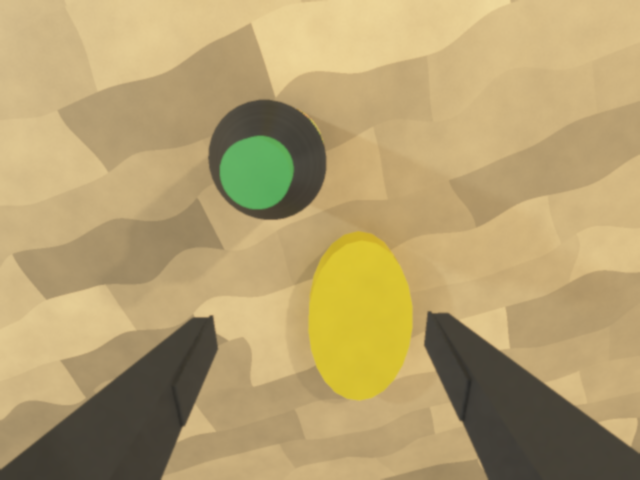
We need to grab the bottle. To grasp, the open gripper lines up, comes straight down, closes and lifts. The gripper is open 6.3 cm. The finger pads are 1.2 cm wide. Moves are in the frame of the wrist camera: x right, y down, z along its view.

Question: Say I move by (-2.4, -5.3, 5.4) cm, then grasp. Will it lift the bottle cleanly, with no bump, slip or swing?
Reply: Yes.

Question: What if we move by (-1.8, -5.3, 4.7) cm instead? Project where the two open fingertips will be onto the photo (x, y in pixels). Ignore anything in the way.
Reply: (208, 182) and (350, 180)

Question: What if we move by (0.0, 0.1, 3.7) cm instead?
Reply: (244, 308) and (396, 305)

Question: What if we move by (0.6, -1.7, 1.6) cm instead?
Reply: (248, 270) and (428, 267)

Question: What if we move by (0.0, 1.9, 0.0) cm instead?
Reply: (216, 396) and (425, 392)
